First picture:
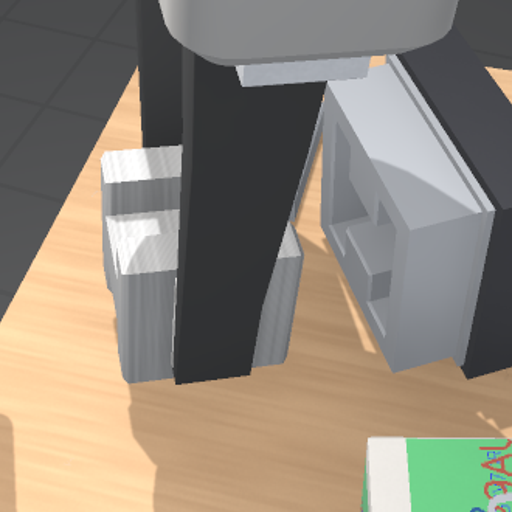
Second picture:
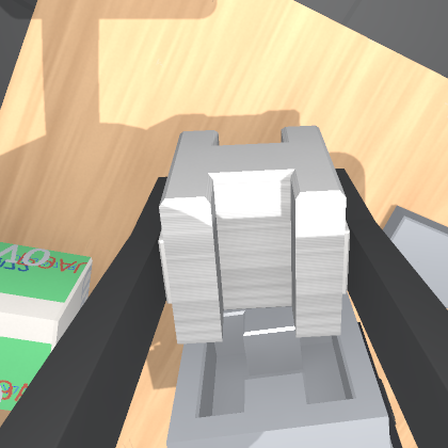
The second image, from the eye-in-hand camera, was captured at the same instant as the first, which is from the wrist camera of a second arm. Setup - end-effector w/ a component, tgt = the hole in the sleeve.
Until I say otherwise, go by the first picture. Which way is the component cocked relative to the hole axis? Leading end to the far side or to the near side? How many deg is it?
Far side, 1.8°

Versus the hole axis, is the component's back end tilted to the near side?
Yes

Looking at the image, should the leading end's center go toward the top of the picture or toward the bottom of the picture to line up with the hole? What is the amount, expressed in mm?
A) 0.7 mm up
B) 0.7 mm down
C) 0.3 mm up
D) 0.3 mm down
A

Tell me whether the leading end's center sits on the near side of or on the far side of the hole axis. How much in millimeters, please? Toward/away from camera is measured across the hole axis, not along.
Near side, 1.6 mm

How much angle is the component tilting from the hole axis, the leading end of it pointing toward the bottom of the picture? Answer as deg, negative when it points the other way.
8.0

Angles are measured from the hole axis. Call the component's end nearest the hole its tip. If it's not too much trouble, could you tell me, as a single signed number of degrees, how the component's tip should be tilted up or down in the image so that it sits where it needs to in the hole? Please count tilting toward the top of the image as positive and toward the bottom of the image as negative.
+8.0°

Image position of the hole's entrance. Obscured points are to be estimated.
[358, 227]

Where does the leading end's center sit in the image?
[277, 251]

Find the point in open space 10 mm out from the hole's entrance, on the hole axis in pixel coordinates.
[320, 236]

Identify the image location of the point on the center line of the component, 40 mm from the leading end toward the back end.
[111, 268]

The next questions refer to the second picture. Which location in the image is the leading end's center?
[256, 288]

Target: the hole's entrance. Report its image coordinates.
[271, 351]

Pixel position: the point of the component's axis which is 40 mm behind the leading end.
[250, 157]

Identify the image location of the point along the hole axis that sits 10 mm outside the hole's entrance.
[267, 322]

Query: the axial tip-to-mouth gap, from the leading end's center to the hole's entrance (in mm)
21.8 mm

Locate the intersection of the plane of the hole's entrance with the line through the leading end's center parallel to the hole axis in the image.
[266, 353]

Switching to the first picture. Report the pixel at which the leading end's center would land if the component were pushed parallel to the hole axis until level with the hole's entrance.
[361, 229]

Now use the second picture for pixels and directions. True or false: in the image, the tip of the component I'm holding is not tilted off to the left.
False

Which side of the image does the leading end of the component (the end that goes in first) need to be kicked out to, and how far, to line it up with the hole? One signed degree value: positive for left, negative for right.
-4.6°

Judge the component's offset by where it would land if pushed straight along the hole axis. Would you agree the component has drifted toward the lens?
Yes

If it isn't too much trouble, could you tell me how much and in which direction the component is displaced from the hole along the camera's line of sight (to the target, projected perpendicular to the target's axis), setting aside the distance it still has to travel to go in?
0.7 mm toward the camera

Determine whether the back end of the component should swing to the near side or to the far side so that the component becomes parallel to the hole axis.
Far side

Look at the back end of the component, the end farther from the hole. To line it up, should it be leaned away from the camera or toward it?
Away

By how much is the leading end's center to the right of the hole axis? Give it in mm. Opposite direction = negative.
-1.6

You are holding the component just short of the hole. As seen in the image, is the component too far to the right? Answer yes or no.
No
